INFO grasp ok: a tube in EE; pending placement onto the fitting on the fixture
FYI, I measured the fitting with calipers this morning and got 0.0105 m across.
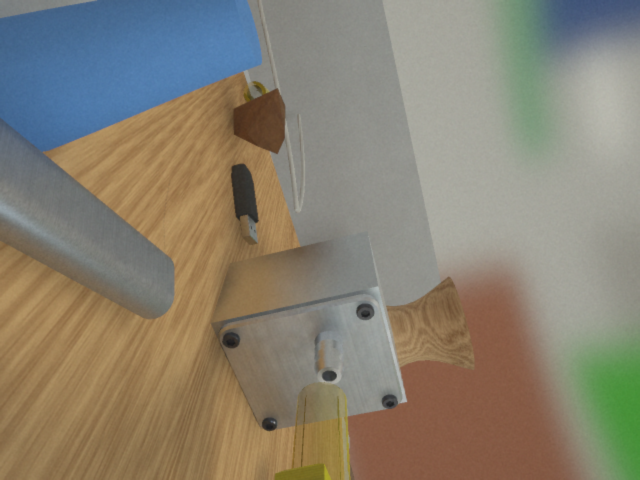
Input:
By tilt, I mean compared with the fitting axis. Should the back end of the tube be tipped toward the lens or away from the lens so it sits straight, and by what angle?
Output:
Away from the lens, 3°
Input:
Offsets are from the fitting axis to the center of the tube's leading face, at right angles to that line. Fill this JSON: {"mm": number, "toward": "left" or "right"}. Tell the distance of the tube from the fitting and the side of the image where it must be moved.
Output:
{"mm": 2.5, "toward": "right"}
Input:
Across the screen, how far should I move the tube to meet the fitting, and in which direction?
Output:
2.5 mm to the right
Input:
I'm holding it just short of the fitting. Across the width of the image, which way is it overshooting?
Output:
To the left.
